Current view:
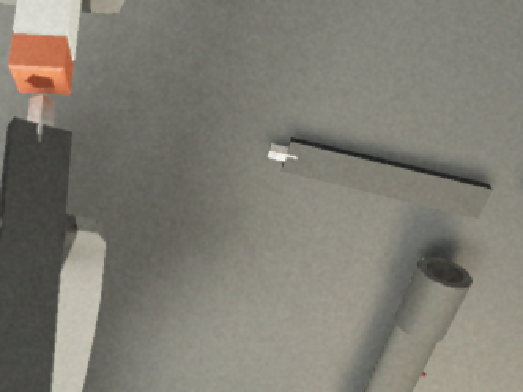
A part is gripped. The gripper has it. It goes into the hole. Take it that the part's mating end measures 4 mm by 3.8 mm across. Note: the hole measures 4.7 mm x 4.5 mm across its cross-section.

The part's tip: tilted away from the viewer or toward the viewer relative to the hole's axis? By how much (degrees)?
2° away
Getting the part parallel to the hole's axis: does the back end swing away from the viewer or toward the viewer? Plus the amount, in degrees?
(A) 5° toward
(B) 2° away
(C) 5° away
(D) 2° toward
B
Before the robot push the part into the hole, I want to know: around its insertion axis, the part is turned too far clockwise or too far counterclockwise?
Too far clockwise
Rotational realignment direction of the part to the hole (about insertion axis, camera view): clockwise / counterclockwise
counterclockwise
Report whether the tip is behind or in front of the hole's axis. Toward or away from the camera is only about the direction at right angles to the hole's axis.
behind
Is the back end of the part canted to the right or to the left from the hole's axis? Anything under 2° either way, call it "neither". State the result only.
neither
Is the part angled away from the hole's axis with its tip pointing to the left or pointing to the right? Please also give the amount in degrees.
1° left
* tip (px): (42, 100)
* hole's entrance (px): (40, 82)
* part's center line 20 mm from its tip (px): (31, 220)
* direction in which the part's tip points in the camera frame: [0.04, -0.96, 0.28]
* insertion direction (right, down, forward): [0.07, -0.96, 0.25]
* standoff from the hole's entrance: 2.0 mm
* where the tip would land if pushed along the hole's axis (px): (44, 89)
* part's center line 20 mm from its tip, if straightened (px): (27, 221)
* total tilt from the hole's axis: 2°
